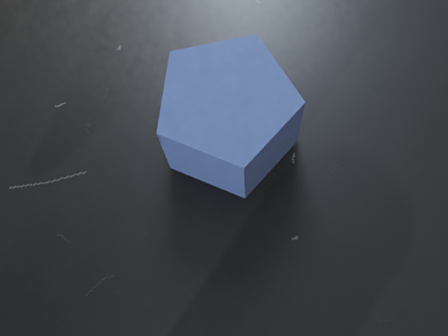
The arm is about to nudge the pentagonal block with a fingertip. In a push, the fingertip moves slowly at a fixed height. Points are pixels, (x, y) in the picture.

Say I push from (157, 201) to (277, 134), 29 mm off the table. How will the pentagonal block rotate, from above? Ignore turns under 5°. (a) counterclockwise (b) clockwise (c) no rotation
a
